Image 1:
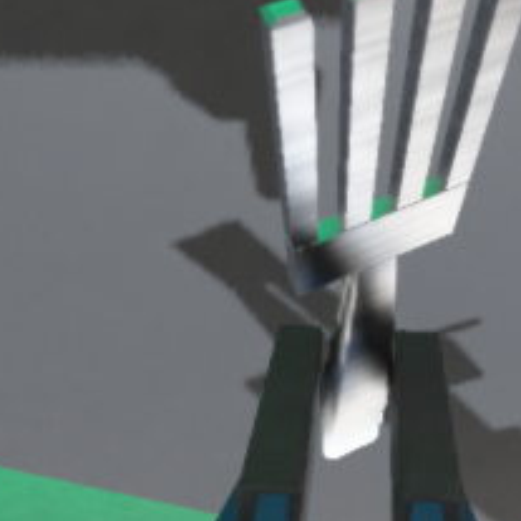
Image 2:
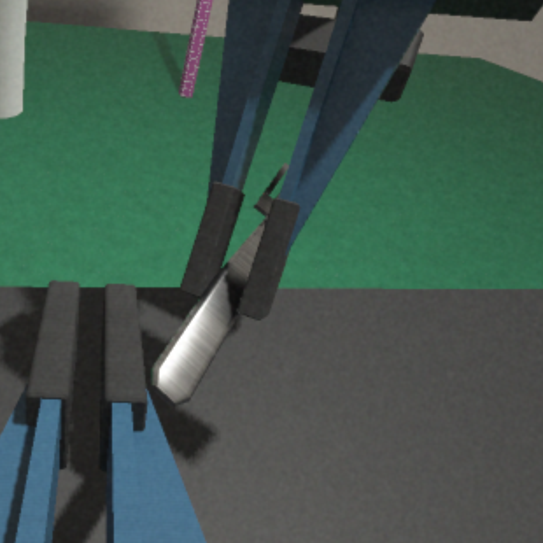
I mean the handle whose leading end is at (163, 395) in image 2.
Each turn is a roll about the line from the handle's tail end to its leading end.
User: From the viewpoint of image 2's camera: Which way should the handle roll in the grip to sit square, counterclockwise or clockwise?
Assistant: counterclockwise
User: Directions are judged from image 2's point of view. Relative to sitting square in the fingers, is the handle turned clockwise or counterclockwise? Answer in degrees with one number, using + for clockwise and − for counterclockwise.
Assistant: 29
